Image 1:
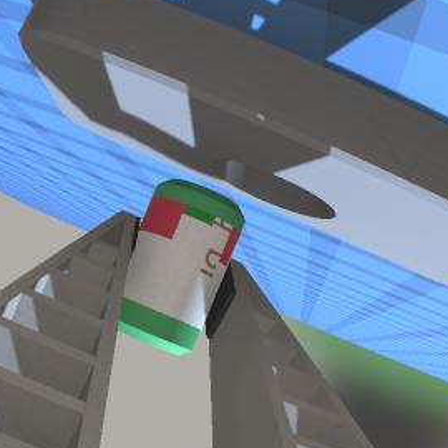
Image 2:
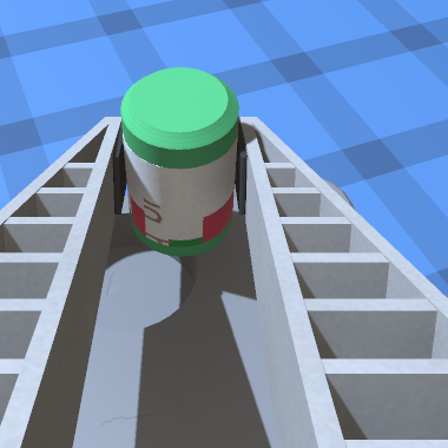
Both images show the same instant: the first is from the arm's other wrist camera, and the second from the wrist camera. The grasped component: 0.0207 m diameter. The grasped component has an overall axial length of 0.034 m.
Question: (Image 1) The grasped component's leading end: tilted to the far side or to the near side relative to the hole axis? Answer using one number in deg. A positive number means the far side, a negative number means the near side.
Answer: +3

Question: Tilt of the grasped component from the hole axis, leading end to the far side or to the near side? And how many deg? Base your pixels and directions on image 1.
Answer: 3° to the far side

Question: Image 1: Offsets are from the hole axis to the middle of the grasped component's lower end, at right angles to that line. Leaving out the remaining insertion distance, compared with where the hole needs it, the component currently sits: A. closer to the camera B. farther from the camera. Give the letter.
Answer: B

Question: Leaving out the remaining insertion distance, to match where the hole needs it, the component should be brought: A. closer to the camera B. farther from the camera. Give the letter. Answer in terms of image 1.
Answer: A

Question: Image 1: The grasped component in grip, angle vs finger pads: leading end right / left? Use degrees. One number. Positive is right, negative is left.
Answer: 0
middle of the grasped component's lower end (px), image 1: [204, 195]
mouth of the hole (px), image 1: [271, 190]
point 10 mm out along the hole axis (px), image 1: [253, 234]
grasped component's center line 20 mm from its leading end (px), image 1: [168, 280]
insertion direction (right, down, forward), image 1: [0.40, -0.91, 0.08]
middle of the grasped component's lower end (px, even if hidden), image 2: [181, 220]
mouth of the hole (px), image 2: [124, 267]
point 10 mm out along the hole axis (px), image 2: [122, 235]
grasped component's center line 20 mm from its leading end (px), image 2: [180, 153]
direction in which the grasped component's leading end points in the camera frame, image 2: [0.00, 0.72, 0.69]
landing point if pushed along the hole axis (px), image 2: [181, 238]
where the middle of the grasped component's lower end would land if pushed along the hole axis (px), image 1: [214, 171]

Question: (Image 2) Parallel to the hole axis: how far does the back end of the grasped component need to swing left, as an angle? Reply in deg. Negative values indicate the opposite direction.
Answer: 0
